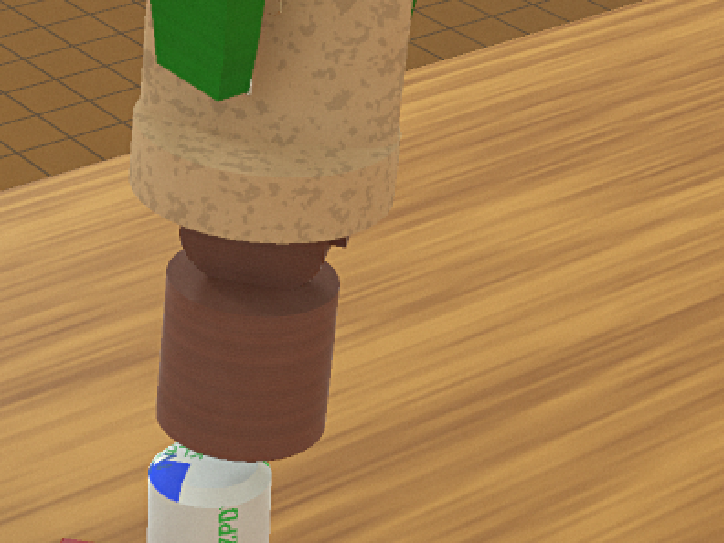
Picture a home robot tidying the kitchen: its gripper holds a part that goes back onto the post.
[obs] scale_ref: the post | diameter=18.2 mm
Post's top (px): (210, 461)
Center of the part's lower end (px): (240, 418)
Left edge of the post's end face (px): (162, 460)
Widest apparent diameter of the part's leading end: 170 px
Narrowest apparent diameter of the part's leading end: 85 px
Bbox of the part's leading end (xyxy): [156, 376, 325, 463]
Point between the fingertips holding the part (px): (282, 57)
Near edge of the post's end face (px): (209, 488)
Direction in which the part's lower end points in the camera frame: [-0.08, 0.93, 0.35]
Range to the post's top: 36.8 cm
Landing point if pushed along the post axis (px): (239, 467)

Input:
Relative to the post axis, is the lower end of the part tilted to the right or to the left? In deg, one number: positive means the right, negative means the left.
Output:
-3

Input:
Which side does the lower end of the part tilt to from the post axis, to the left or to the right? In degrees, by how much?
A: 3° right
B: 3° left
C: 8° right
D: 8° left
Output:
B

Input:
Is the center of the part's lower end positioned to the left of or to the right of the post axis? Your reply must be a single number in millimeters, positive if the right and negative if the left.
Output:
4

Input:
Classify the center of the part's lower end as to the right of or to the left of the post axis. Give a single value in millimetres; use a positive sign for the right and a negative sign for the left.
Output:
4

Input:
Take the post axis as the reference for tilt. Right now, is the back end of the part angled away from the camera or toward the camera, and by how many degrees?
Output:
Away from the camera, 2 degrees
